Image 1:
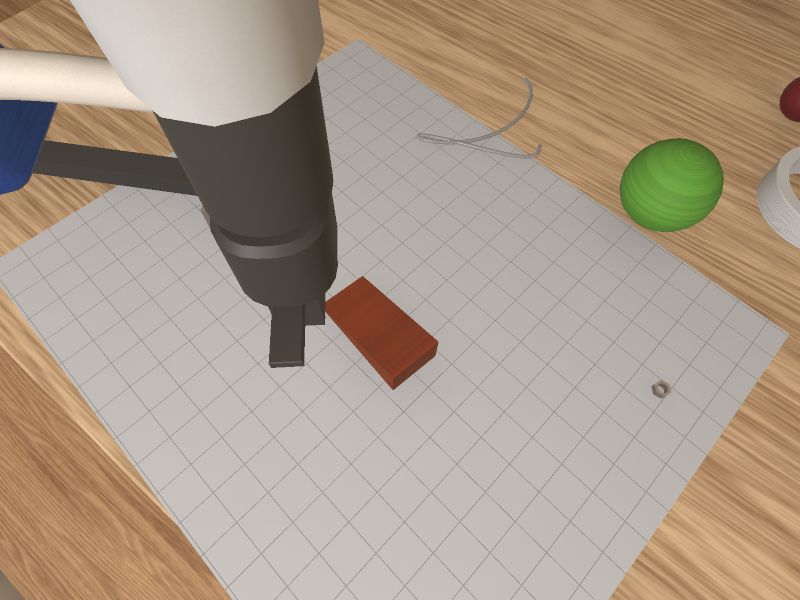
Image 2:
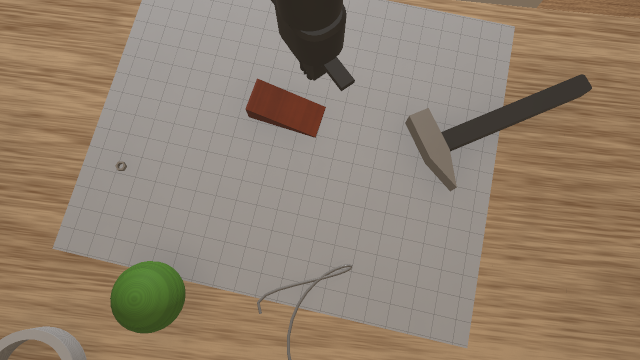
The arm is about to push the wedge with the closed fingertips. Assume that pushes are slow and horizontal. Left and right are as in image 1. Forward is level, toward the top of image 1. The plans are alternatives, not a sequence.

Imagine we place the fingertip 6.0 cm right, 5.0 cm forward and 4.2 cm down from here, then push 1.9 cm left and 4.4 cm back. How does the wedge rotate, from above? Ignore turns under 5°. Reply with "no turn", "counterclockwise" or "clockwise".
counterclockwise

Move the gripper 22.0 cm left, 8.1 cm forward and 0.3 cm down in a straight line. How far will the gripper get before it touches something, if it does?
All the way

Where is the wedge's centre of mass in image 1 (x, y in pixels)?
[386, 336]
